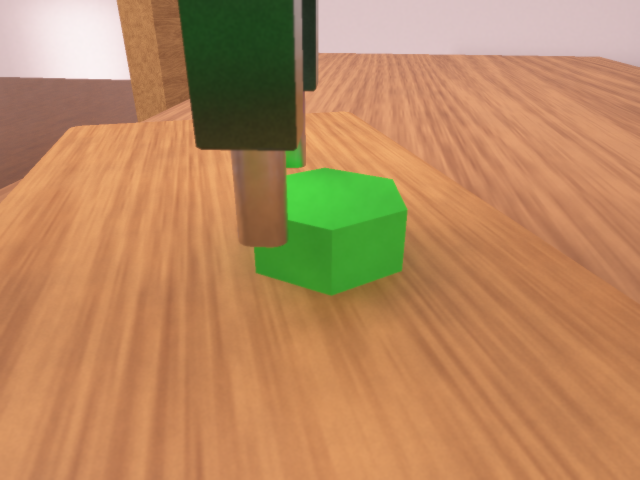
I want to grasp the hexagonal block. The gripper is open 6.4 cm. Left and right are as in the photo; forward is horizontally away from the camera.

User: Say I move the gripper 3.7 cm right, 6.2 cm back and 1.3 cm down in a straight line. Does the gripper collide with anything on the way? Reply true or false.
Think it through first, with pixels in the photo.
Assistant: Path of the gripper's tip: [278, 195] to [398, 326]
Height above the table: 2.6 cm to 1.3 cm
After 0.6 cm, a finger hits the hexagonal block at [311, 170].
Answer: true
